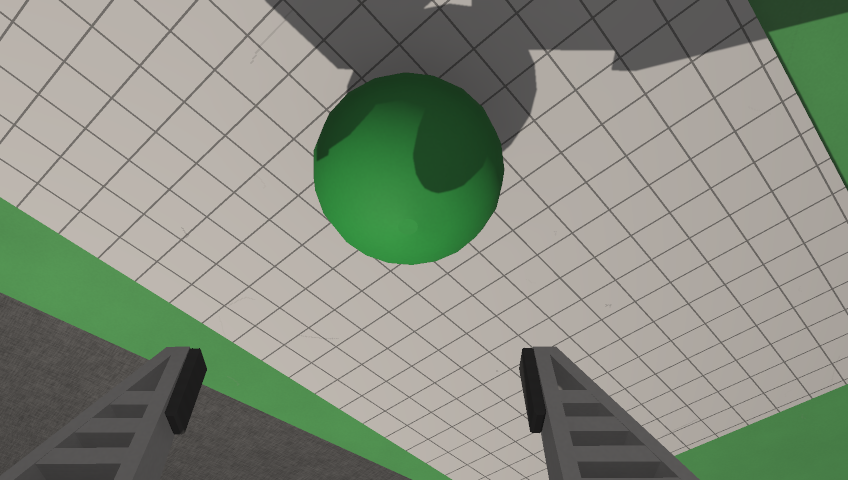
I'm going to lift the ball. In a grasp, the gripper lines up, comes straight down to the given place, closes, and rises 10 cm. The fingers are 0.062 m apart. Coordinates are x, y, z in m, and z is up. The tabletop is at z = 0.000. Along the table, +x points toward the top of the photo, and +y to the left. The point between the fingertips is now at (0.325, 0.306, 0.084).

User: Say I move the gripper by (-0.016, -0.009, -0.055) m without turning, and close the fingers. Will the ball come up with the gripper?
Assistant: No

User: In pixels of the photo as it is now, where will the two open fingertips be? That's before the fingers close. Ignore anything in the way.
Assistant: (301, 246) and (517, 246)
